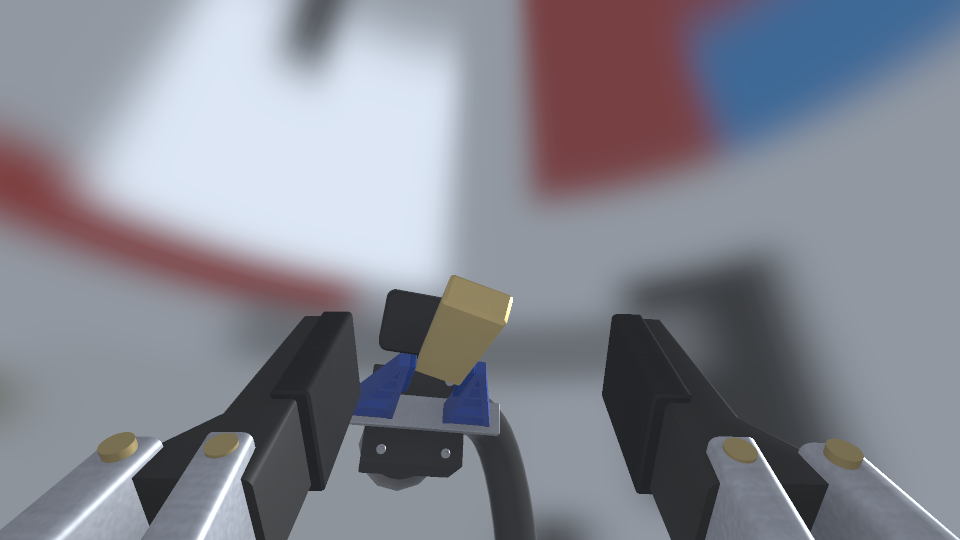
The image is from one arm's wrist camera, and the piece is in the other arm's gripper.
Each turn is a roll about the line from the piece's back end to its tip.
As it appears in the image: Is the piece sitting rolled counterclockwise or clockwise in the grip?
Clockwise
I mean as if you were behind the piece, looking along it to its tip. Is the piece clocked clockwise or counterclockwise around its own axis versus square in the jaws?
Counterclockwise
